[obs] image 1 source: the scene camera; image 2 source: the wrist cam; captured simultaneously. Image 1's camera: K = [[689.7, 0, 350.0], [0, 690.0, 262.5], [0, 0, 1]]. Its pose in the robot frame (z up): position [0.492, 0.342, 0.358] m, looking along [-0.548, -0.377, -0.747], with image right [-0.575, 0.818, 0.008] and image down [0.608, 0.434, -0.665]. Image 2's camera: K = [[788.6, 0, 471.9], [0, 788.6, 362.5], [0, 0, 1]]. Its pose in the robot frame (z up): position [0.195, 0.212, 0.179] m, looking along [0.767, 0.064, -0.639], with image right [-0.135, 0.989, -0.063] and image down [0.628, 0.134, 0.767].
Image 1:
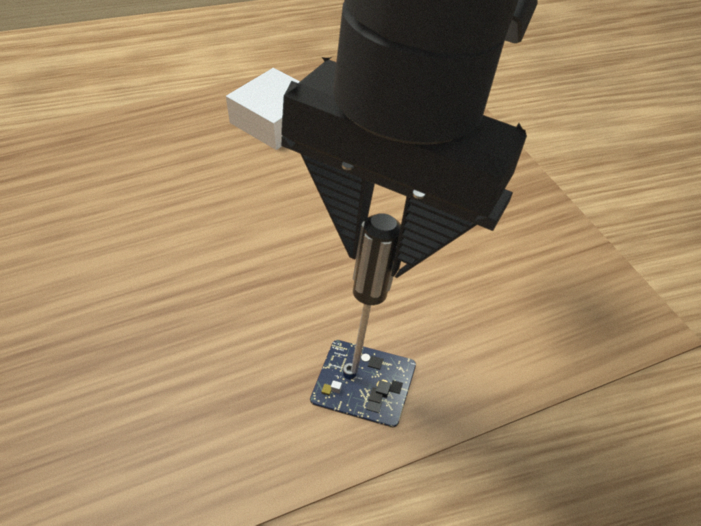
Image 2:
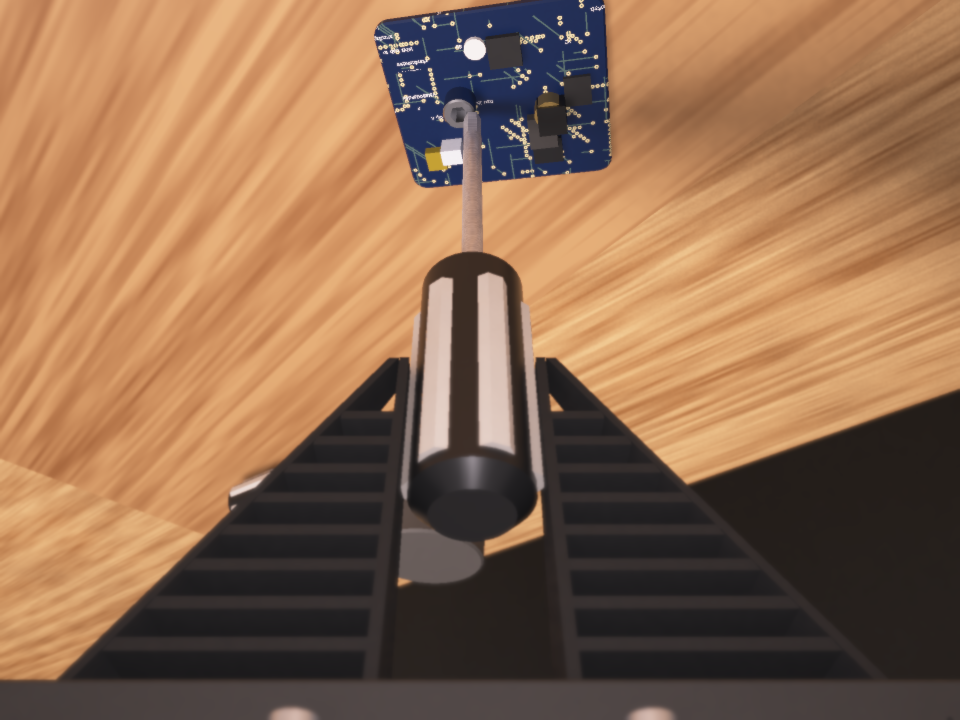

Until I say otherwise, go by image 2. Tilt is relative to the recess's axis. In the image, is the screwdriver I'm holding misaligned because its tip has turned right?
No
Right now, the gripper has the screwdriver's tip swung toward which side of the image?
Left
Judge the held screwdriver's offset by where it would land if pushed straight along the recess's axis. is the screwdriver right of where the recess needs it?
yes
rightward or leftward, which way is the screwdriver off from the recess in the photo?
rightward
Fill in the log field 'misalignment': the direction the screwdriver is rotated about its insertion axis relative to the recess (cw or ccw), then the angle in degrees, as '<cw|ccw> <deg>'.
cw 9.6
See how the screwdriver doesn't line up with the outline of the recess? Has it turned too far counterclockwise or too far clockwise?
clockwise
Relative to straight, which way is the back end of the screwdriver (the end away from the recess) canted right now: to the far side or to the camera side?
Camera side
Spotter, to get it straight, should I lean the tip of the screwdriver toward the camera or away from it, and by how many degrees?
Toward the camera, 6.9°
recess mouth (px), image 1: (349, 368)
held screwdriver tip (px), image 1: (354, 371)
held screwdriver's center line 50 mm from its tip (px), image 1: (365, 315)
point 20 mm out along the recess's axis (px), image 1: (350, 349)
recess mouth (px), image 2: (458, 114)
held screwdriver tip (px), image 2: (472, 118)
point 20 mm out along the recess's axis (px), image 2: (452, 164)
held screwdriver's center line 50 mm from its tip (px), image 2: (472, 235)
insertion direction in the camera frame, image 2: [0.06, -0.77, 0.64]
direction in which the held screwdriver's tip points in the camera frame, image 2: [0.00, -0.69, 0.72]
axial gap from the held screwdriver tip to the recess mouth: 0.4 mm
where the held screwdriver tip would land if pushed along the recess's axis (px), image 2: (472, 117)
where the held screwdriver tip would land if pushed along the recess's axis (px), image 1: (354, 371)
